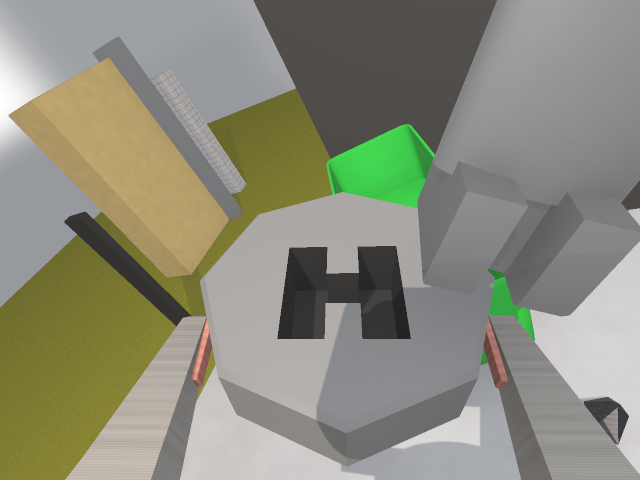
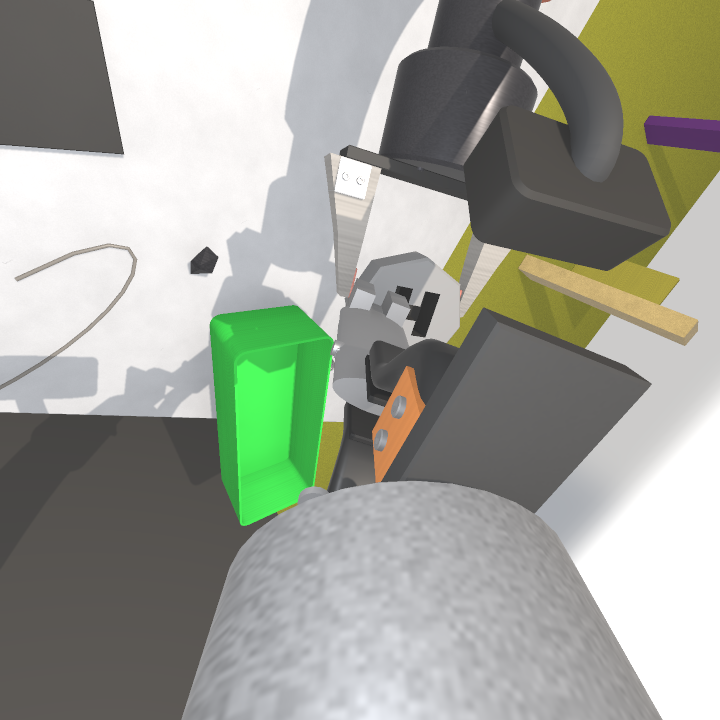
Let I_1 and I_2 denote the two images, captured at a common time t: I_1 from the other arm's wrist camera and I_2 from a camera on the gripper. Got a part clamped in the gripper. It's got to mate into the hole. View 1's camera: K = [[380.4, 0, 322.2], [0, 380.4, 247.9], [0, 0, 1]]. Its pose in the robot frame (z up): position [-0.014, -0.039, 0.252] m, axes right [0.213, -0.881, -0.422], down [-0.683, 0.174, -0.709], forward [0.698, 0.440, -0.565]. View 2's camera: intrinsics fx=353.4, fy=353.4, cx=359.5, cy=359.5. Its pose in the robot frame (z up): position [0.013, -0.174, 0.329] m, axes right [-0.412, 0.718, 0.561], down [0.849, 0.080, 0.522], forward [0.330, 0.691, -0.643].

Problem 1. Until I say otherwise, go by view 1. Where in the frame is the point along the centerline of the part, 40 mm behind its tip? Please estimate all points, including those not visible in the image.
[592, 69]
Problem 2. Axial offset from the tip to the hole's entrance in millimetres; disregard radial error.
12 mm
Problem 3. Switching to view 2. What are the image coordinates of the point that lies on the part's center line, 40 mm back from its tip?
[374, 338]
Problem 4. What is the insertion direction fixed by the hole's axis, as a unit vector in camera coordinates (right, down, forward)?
[-0.24, -0.45, 0.86]
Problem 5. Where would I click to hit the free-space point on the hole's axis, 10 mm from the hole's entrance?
[417, 318]
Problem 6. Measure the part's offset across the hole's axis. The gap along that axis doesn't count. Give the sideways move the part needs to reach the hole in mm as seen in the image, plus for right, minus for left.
+30 mm
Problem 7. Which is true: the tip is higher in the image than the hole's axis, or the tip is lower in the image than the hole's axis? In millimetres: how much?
higher, 8 mm
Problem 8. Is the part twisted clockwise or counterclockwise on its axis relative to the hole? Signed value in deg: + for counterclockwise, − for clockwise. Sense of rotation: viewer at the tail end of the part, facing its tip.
-7
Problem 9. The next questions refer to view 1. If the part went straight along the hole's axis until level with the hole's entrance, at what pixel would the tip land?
[469, 288]
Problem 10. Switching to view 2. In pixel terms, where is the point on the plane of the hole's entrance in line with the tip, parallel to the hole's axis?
[366, 303]
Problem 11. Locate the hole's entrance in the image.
[411, 312]
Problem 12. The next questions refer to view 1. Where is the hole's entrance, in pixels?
[342, 287]
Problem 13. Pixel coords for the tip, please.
[480, 255]
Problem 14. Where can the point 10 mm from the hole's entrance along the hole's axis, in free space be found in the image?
[342, 259]
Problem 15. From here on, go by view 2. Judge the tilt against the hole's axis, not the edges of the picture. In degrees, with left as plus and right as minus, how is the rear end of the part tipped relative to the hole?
+13°
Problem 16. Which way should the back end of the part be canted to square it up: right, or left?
It should be canted right.
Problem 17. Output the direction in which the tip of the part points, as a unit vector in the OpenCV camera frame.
[-0.01, -0.46, 0.89]
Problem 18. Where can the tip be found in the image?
[371, 310]
